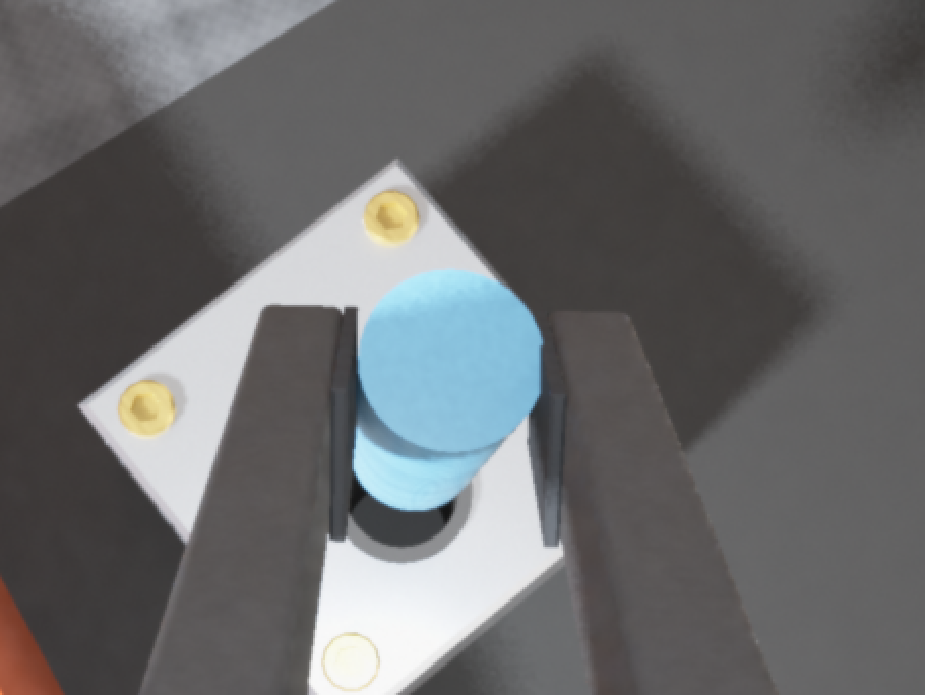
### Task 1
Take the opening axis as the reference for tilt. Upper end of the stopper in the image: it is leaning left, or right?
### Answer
right

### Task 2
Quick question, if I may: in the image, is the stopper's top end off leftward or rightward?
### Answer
It is off 2.8° rightward.

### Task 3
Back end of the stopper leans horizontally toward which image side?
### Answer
Right

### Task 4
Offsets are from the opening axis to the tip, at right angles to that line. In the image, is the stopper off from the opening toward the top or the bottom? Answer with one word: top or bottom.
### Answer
bottom
